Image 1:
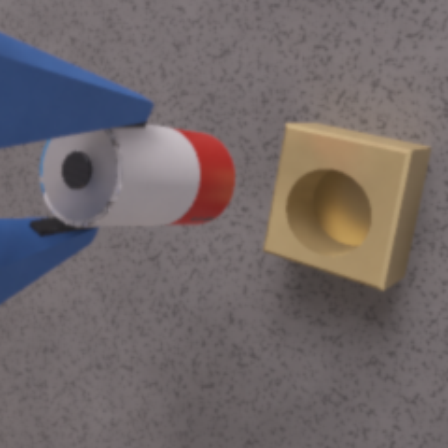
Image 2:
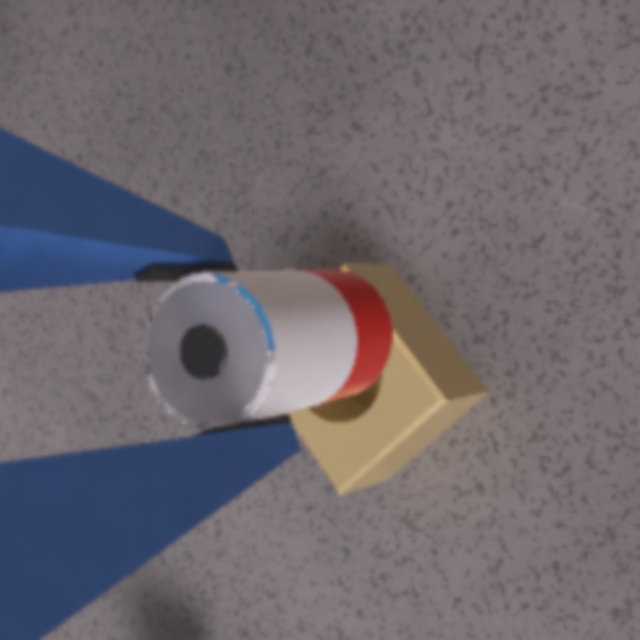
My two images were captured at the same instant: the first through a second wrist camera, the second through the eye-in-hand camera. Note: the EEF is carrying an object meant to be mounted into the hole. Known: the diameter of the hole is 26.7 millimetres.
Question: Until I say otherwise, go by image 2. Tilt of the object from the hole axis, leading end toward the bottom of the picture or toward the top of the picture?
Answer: up
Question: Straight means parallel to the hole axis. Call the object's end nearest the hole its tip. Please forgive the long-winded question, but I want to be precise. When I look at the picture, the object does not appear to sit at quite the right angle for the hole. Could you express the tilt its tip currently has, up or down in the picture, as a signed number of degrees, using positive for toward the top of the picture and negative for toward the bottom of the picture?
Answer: +1.6°
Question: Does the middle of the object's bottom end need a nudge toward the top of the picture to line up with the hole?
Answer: no
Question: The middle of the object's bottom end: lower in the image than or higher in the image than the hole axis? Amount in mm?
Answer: higher, 8.1 mm
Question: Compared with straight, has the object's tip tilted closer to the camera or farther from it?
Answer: Farther from the camera.
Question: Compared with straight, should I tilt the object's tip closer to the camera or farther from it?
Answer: Closer to the camera.
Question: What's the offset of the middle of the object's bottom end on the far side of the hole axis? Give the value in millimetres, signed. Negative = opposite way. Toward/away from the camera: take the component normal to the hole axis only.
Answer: -25.5
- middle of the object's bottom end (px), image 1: (195, 178)
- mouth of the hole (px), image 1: (327, 212)
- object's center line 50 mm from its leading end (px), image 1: (78, 170)
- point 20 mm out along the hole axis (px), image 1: (302, 219)
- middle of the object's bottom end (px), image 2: (334, 332)
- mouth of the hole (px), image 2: (335, 369)
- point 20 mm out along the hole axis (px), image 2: (289, 375)
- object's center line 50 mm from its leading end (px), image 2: (205, 351)
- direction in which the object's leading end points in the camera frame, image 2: [0.52, -0.01, 0.86]
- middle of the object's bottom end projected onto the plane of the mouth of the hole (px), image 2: (422, 324)
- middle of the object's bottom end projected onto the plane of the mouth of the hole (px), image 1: (254, 170)
